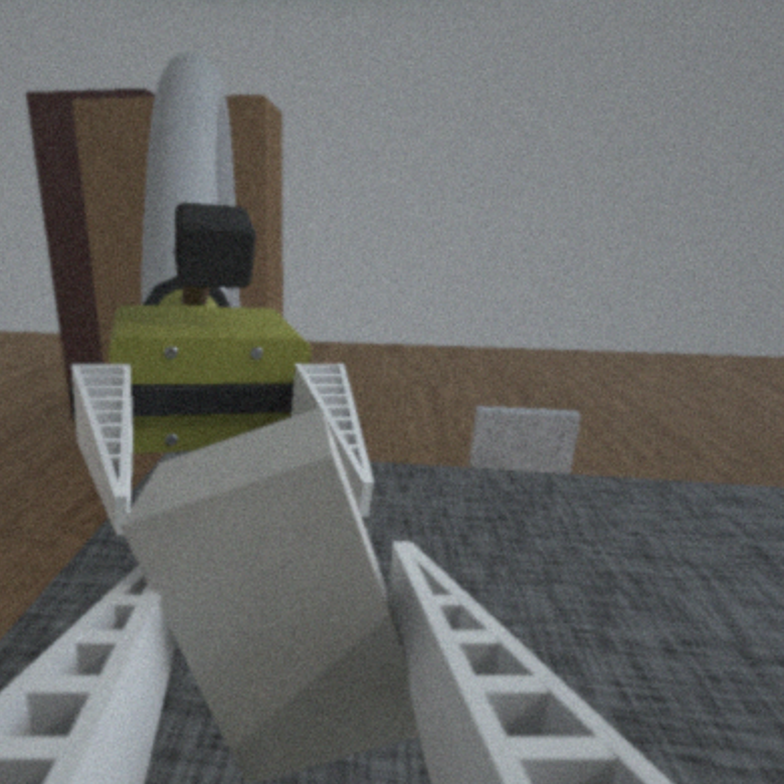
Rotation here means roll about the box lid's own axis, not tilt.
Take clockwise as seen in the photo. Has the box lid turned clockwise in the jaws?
No
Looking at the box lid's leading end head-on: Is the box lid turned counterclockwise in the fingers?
No
